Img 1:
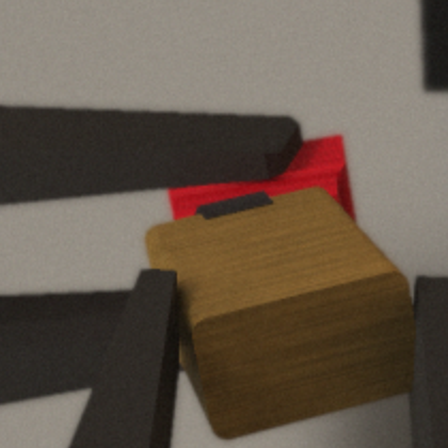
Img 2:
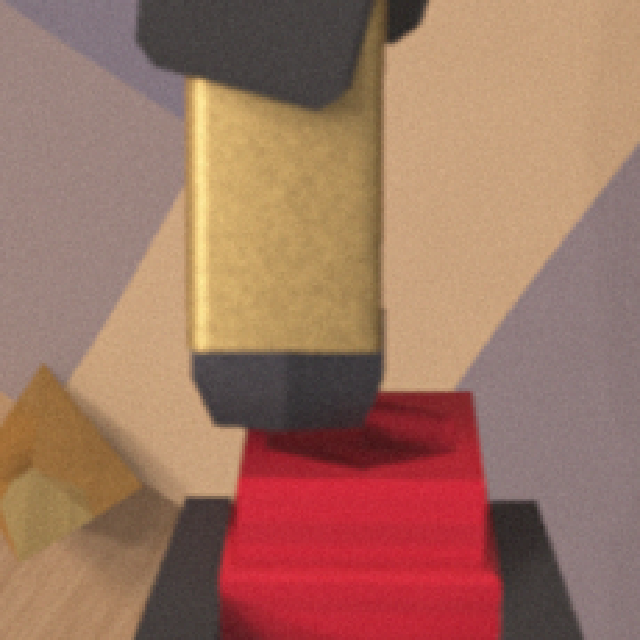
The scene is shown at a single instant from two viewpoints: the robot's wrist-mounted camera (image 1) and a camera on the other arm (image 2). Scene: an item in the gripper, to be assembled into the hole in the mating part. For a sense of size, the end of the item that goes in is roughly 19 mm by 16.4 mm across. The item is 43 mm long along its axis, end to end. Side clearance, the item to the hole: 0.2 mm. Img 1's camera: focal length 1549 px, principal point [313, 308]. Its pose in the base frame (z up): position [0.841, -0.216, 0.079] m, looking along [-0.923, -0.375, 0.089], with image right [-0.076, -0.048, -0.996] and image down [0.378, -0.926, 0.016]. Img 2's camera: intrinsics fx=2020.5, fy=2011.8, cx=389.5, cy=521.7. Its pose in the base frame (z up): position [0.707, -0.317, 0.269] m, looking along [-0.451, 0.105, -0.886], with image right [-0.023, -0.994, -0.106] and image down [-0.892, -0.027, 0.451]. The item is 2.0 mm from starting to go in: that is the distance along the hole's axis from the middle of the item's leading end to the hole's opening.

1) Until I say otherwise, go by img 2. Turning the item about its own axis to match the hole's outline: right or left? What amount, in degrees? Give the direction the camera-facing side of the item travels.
0°
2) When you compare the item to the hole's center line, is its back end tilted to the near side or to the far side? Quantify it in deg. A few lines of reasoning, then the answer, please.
If it were straight, the item would be seen about 70° from end-on
It's seen about 85° from end-on
Its back end leans 85 - 70 = 15° to the far side, so its tip points to the near side
Answer: far side, 15°
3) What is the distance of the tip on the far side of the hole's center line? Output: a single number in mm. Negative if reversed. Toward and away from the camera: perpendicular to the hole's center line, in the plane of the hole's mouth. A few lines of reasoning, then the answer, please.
Img 2: tip at [290, 423], hole at [362, 431]
Img 1: tip at [235, 243], hole at [268, 274]
Let g be the gap along the axis, d the offset away from img 2's camera, and s the offset to the right in img 2
s ≈ -6.4 mm
In img 2 it looks 0.6 mm out along the axis: 0.94 g + 0.34 d + 0.01 s = 0.6
In img 1 it looks -5.0 mm across the axis (right is positive): 0.97 d + 0.25 s = -5.0
Solving: g = 2.0 mm, d = -3.5 mm
Answer: -3.5
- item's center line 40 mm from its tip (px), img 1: [304, 347]
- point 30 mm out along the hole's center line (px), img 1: [263, 365]
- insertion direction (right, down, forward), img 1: [0.00, -0.40, 0.91]
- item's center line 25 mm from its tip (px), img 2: [290, 133]
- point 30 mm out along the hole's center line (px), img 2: [366, 96]
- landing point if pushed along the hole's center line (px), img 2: [290, 445]
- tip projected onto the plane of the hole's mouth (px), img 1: [235, 238]
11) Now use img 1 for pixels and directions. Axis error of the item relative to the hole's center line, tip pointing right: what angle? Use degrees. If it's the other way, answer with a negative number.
-14
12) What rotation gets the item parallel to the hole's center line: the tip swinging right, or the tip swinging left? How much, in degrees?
right, 14°
